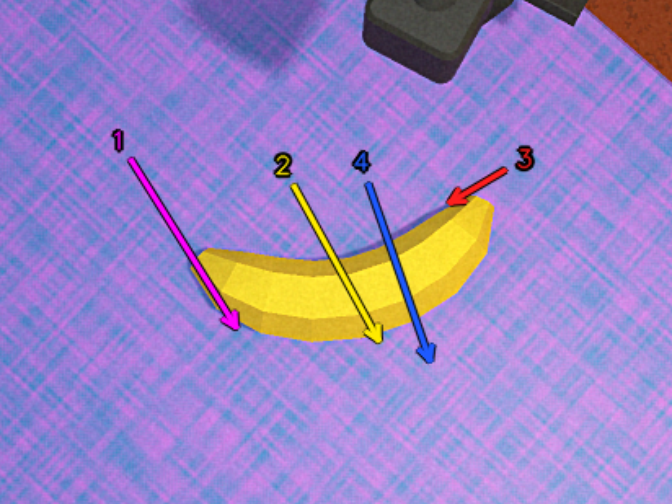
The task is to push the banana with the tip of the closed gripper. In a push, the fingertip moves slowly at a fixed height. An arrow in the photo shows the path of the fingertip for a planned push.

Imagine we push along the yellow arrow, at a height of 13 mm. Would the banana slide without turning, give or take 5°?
No.
